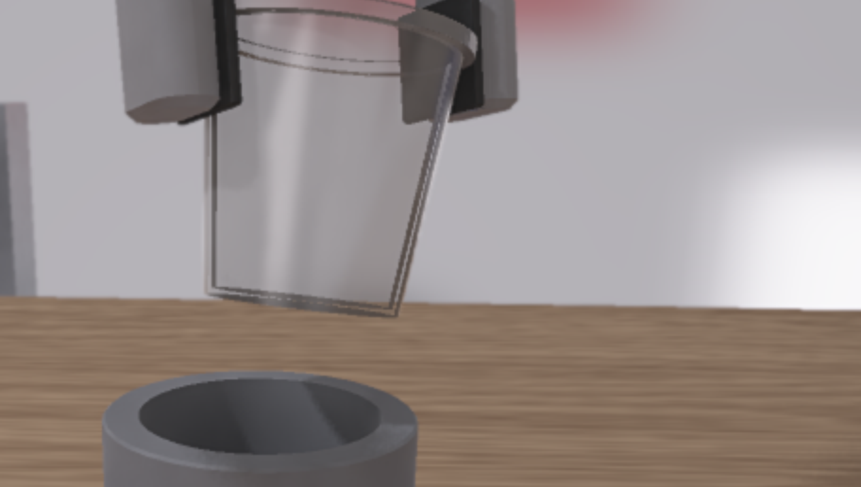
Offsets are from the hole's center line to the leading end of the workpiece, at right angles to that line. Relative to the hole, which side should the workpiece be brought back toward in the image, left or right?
Left
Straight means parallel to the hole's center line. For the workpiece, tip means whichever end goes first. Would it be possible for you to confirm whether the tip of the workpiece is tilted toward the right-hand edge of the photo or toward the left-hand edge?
It is tilted toward the left-hand edge.
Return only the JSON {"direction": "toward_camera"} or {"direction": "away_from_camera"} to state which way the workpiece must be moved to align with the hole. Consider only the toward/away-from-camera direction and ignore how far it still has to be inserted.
{"direction": "toward_camera"}
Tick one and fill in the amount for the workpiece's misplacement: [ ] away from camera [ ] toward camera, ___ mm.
Away from camera, 3 mm
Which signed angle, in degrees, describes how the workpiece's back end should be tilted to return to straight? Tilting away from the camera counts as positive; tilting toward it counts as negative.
-9°
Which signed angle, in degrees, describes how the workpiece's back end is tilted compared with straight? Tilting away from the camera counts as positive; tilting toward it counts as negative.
+9°
